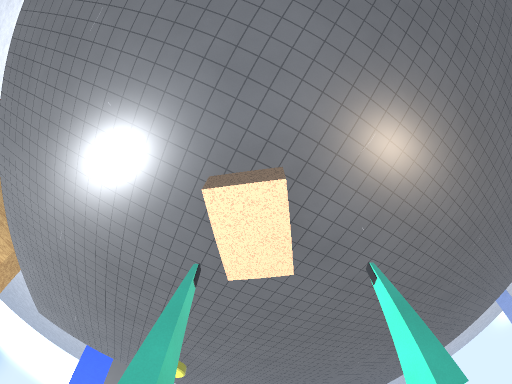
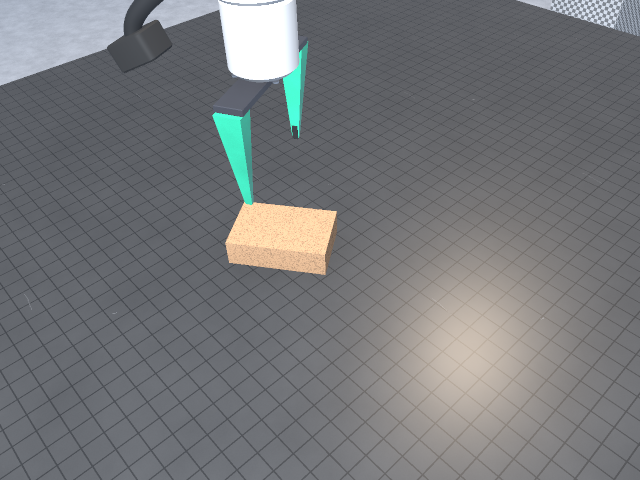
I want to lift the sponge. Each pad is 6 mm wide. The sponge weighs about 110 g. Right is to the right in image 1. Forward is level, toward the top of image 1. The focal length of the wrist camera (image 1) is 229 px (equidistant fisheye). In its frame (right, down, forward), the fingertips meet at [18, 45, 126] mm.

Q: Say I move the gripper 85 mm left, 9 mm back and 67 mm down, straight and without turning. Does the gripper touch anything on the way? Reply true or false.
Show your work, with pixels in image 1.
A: Path of the gripper's tip: [287, 269] to [180, 219]
Height above the table: 74 mm to 7 mm
After 79 mm, a finger hits the sponge at [265, 235].
Answer: true

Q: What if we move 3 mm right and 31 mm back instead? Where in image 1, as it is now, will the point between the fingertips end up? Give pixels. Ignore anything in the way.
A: [288, 301]

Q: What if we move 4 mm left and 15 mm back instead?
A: [279, 286]

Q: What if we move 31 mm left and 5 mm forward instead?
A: [233, 262]

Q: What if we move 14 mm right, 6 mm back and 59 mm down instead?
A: [297, 223]

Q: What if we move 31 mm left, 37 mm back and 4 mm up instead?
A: [235, 311]

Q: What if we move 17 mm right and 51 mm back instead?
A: [304, 317]
